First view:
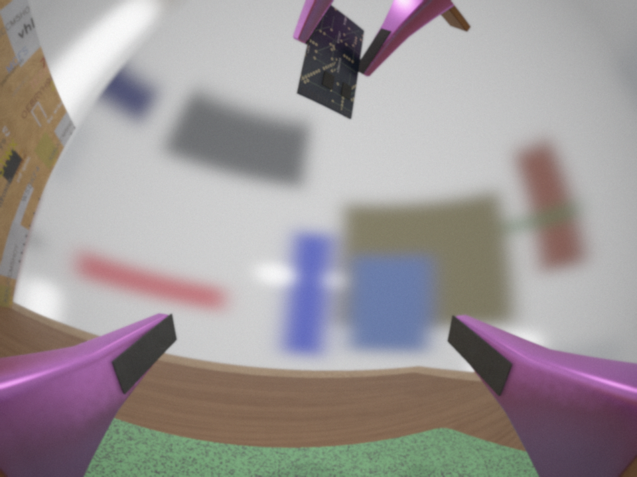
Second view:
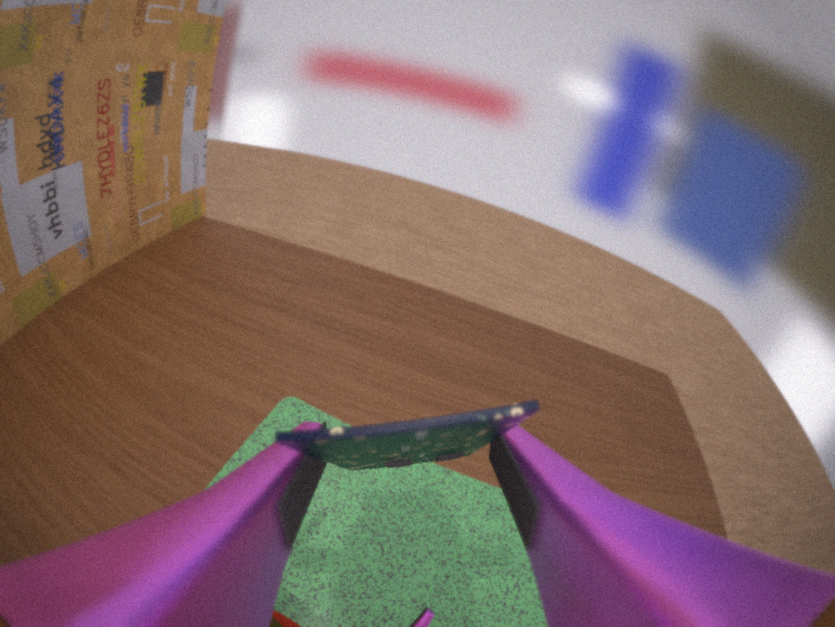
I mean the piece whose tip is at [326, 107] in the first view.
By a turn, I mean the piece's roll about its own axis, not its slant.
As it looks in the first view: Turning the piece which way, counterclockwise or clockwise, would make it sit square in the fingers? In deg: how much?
8° counterclockwise
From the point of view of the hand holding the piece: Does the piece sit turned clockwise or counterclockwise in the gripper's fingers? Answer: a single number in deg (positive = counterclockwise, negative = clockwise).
8
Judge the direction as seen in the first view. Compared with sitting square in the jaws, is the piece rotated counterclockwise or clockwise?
clockwise
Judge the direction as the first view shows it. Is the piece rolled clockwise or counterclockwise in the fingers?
clockwise
